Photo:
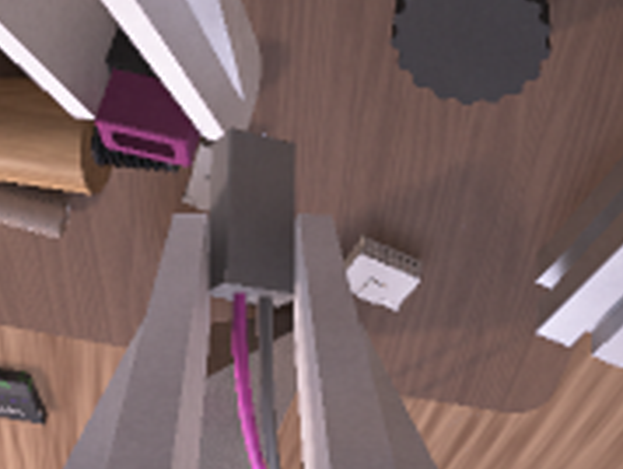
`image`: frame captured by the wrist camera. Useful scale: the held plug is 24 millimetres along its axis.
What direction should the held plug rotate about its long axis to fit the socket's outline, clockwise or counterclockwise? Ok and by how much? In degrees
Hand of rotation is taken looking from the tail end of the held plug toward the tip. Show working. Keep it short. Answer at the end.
Across its tip, its midline runs from [220, 134] to [286, 149]
Matched to the socket, that would run from [215, 142] to [291, 142]
So it's rolled about 29° clockwise
Answer: counterclockwise, 29 deg
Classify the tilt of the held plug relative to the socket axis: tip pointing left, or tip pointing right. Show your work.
Tip at [253, 142]
20 mm back along its center line: [252, 269]
If it were straight, that would be at [217, 265]
The difference has a component of 34.1 px right
At about 6.89 px/mm, that's 34.1 / 6.89 = 4.9 mm
Its tail end leans asin(4.9 / 20) = 14° that way, so its tip points left
Answer: left
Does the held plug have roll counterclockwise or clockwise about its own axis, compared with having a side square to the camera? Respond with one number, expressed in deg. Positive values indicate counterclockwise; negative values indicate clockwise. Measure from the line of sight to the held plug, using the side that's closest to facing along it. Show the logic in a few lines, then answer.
Across its tip, its midline runs from [220, 134] to [286, 149]
Square to the camera, that would run from [215, 142] to [291, 142]
So it's rolled about 29° clockwise
Answer: -29
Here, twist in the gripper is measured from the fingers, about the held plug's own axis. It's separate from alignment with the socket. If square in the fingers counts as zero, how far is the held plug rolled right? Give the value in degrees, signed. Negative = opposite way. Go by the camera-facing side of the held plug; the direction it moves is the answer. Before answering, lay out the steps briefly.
Across its tip, its midline runs from [220, 134] to [286, 149]
Square in the fingers, that would run from [215, 142] to [291, 142]
So it's rolled about 29° right
Answer: 29
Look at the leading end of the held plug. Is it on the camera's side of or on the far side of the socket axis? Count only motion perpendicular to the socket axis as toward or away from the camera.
camera's side
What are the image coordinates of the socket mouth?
[143, 145]
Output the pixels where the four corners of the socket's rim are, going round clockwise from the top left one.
[109, 129], [173, 144], [176, 160], [114, 145]
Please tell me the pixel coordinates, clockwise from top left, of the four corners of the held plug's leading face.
[209, 142], [230, 126], [297, 142], [275, 157]
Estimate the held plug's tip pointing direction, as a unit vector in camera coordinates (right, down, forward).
[0.00, -0.97, 0.23]
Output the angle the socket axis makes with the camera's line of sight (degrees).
70 deg
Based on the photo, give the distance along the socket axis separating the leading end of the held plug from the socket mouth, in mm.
3.8 mm
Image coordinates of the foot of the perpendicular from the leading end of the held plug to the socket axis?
[136, 164]
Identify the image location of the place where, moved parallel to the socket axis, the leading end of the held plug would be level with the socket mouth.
[260, 120]
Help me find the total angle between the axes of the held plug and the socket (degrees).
15 deg
